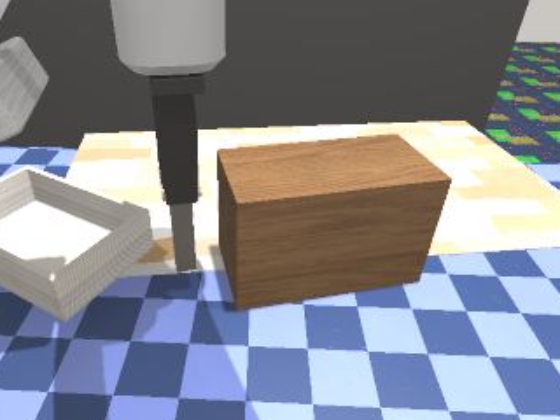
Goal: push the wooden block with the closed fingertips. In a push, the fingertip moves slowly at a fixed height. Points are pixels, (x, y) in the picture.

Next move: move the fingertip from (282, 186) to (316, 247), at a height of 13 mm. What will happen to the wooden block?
It slides along with almost no turn.
